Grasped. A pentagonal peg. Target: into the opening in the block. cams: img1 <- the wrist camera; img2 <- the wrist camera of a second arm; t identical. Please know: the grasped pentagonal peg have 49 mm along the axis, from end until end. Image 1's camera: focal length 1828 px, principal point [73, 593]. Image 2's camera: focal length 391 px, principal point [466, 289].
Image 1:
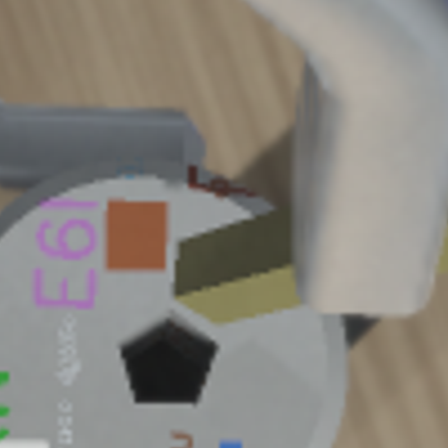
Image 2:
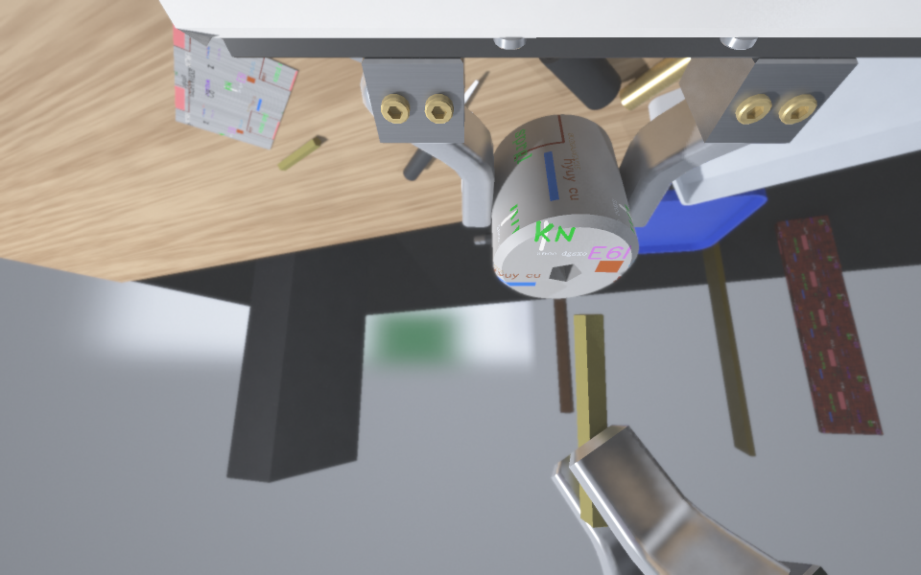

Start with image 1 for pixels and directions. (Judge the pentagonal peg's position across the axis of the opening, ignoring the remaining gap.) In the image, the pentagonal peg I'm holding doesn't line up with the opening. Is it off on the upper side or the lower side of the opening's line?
upper
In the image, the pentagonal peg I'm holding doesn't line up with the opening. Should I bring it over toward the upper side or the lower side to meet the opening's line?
lower
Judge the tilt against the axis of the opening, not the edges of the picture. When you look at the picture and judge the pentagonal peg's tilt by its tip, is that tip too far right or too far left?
The tip is too far left.
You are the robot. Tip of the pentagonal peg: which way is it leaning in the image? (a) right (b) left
b
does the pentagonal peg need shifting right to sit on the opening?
no
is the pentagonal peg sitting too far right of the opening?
yes
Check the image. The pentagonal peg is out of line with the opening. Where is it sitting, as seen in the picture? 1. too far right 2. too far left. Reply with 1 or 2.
1
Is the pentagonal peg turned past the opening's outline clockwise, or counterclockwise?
clockwise
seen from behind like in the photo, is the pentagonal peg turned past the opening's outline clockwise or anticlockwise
clockwise
